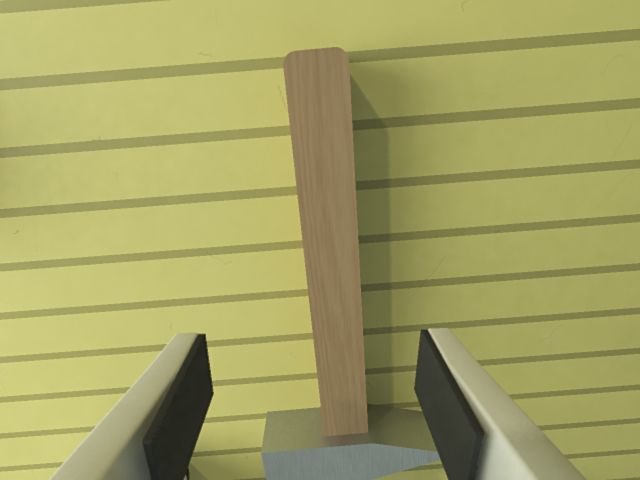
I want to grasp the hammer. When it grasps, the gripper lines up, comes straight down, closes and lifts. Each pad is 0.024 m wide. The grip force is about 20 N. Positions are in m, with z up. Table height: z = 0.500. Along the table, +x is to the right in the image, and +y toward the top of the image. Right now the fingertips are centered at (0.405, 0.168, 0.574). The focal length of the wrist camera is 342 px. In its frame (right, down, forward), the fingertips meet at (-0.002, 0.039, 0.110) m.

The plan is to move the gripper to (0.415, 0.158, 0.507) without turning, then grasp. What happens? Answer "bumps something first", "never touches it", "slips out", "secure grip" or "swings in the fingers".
swings in the fingers

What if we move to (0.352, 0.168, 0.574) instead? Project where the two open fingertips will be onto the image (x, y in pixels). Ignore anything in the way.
(40, 366) and (251, 362)

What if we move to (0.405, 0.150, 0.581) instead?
(210, 427) and (417, 422)

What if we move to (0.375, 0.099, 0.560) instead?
(166, 477) and (321, 473)

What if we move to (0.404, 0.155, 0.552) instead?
(226, 354) and (394, 351)
